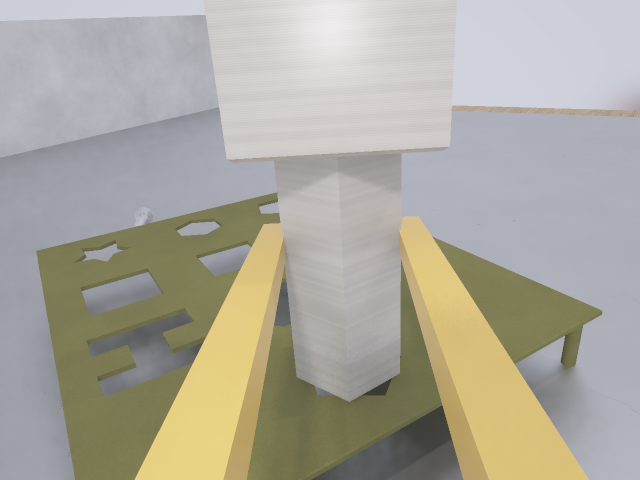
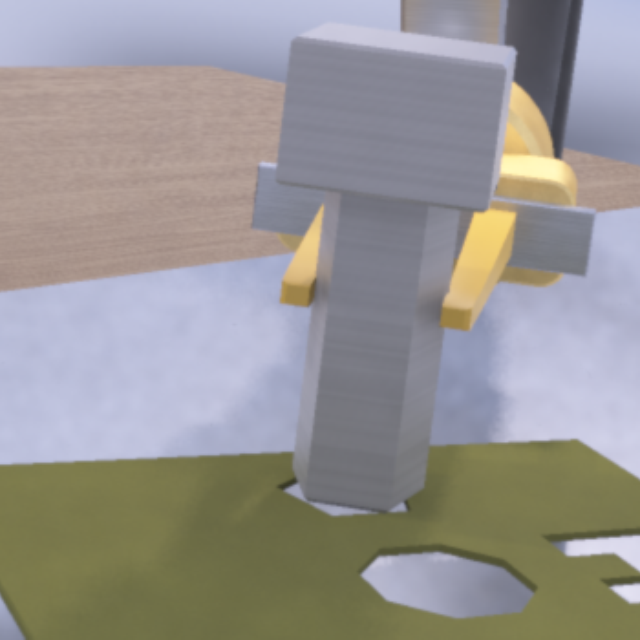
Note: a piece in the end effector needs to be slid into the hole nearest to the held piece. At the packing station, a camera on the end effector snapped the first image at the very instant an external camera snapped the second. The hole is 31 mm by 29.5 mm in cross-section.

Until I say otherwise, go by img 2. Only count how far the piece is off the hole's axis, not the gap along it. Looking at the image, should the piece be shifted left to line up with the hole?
Yes
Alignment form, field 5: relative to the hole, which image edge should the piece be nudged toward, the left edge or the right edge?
Left edge
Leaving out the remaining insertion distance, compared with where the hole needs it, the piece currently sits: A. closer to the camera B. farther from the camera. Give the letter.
B
